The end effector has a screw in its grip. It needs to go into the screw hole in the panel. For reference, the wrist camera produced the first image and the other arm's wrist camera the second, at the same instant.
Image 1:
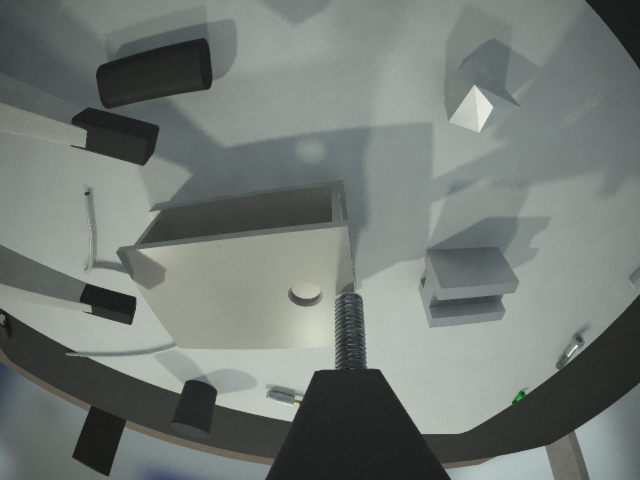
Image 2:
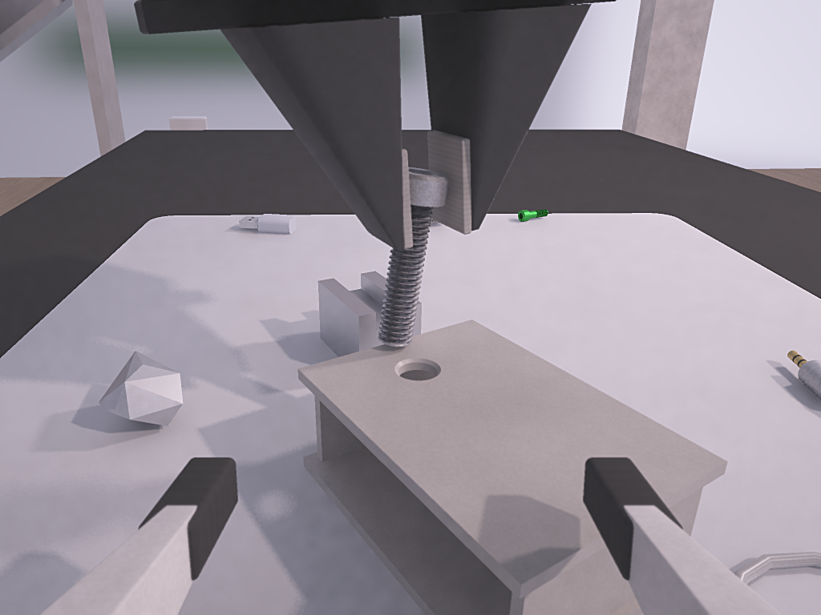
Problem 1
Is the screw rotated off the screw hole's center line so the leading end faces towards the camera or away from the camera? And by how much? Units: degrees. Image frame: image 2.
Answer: 4° towards
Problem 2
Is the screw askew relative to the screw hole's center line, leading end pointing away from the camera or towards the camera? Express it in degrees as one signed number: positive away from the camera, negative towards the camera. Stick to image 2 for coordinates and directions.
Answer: -4
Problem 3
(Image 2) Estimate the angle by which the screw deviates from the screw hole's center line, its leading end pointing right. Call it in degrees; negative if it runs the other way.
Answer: -8
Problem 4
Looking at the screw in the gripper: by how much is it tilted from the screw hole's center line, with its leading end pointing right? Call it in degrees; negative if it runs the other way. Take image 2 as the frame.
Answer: -8
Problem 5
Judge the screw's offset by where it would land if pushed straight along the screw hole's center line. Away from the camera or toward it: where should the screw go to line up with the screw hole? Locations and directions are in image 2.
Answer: Toward it
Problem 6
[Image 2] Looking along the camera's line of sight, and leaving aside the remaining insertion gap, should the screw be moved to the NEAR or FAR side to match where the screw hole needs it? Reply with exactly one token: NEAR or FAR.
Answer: NEAR
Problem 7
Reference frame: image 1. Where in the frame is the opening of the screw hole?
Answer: (305, 295)
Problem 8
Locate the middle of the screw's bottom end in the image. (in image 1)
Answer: (348, 299)
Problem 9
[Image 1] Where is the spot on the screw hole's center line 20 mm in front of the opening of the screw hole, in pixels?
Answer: (301, 341)
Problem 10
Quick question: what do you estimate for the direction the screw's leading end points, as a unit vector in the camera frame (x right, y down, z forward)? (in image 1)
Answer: [0.03, -0.70, 0.72]
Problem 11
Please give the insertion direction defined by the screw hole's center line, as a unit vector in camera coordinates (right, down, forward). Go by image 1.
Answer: [0.02, -0.59, 0.81]
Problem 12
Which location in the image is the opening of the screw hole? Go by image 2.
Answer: (417, 369)
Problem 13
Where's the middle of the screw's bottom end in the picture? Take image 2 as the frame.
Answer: (394, 340)
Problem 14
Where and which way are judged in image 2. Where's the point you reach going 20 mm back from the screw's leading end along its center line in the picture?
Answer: (404, 274)
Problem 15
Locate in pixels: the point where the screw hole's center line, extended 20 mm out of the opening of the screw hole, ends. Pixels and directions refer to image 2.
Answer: (419, 299)
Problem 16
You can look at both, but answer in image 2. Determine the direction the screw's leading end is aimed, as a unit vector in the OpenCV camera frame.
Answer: [-0.15, 0.93, 0.34]
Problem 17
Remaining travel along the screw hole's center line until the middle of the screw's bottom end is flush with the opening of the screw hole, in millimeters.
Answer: 1.7 mm
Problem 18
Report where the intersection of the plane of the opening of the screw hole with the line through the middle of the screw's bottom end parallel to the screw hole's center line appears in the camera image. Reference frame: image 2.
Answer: (394, 345)
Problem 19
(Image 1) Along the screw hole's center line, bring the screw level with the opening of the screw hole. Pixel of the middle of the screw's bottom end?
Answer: (348, 295)
